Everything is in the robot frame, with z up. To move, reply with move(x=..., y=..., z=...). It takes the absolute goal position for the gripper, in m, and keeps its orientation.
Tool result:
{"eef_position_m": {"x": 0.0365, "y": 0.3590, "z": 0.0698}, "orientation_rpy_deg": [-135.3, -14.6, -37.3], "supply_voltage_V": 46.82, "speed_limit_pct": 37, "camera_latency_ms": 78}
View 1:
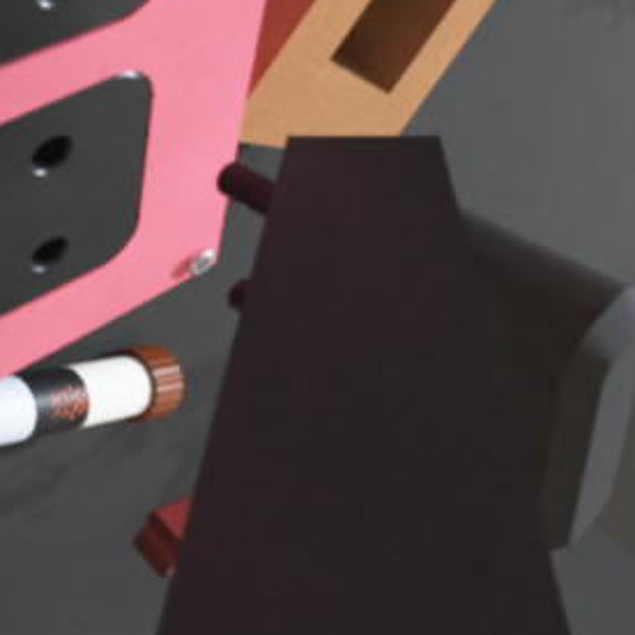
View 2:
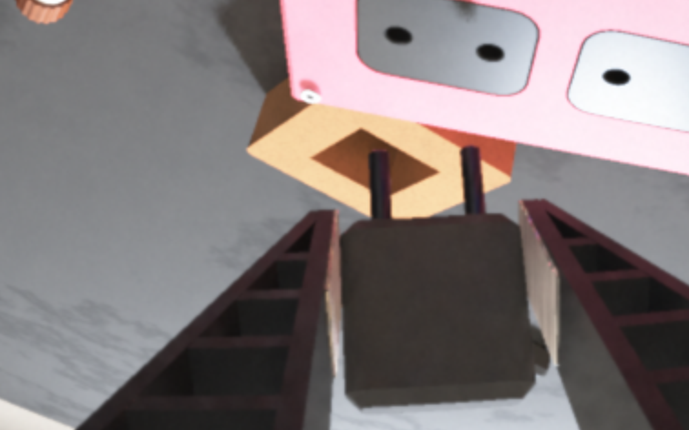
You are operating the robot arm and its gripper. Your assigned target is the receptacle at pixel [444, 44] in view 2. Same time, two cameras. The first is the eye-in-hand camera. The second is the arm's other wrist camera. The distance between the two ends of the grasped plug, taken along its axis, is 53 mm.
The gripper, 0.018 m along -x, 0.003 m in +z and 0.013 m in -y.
move(x=0.0185, y=0.3460, z=0.0728)
